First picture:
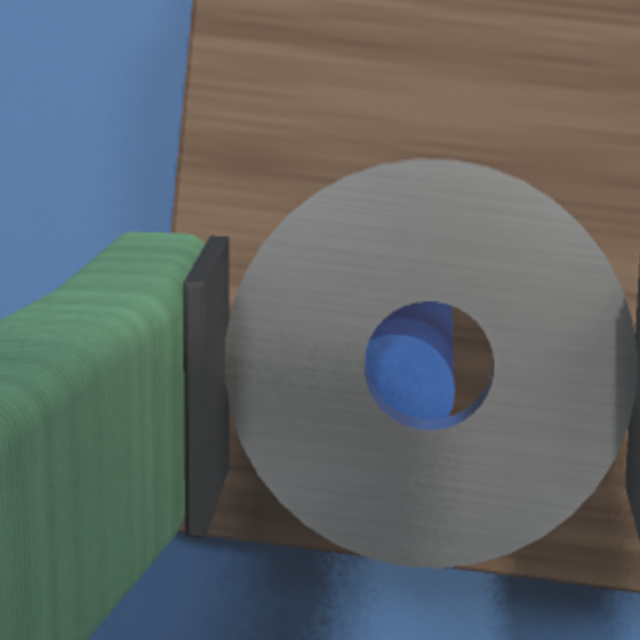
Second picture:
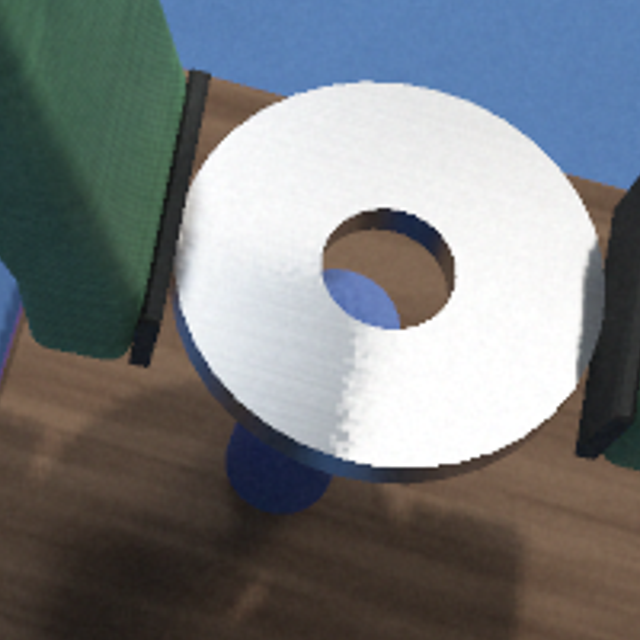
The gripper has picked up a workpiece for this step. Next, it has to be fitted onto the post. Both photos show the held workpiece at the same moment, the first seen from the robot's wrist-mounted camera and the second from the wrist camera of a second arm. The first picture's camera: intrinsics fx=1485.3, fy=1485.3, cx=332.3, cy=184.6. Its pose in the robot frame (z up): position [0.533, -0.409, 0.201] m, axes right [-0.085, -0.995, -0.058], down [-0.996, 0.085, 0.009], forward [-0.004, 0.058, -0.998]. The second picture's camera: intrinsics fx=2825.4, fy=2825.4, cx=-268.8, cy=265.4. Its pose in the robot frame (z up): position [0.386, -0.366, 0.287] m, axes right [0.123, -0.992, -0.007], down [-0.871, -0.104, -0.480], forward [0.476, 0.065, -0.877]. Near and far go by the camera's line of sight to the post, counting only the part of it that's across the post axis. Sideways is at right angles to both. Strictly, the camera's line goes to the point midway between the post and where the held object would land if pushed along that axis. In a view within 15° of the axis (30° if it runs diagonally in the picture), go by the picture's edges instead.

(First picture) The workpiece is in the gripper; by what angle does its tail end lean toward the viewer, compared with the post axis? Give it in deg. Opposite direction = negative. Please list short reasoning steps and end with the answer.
If it were straight, the workpiece would be seen about 15° from end-on
It's seen about 11° from end-on
Its tail end leans 15 - 11 = 4° toward the viewer, so its leading end points away from the viewer
So: 4

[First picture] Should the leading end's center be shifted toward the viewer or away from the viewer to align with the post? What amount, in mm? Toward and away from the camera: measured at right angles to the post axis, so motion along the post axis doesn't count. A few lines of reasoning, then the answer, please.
The first picture: leading end at (429, 357), post at (396, 390)
The second picture: leading end at (380, 288), post at (337, 326)
Let g be the gap along the axis, d the offset away from the first picture's camera, and s the offset to the right in the first picture
s ≈ 2.9 mm
In the first picture it looks -3.5 mm out along the axis: 0.27 g + 0.96 d - 0.03 s = -3.5
In the second picture it looks 4.7 mm out along the axis: 0.38 g - 0.91 d + 0.16 s = 4.7
Solving: g = 1.6 mm, d = -4.0 mm
So: away, 4.0 mm

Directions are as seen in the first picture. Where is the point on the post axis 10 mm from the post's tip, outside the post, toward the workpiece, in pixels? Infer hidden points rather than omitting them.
(393, 420)

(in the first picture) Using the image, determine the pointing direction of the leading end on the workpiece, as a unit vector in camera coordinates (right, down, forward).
[0.07, -0.07, 0.99]

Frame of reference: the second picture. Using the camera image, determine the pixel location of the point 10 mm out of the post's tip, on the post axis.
(354, 287)

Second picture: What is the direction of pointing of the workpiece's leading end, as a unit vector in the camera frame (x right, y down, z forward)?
[0.03, 0.43, 0.90]

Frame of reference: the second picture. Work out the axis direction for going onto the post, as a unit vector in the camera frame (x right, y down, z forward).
[0.05, 0.37, 0.93]

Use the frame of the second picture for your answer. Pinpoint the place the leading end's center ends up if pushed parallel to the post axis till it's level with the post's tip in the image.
(377, 294)

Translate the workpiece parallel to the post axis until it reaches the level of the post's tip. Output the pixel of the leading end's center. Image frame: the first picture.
(429, 353)

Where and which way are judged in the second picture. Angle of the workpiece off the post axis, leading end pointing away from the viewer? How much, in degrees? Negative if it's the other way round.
-4

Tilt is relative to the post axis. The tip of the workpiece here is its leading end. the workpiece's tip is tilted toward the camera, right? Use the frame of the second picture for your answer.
yes

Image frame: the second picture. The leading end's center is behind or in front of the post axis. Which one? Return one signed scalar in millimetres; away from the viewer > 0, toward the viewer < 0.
4.5

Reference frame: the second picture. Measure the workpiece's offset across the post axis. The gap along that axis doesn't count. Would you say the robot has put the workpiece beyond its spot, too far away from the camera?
Yes
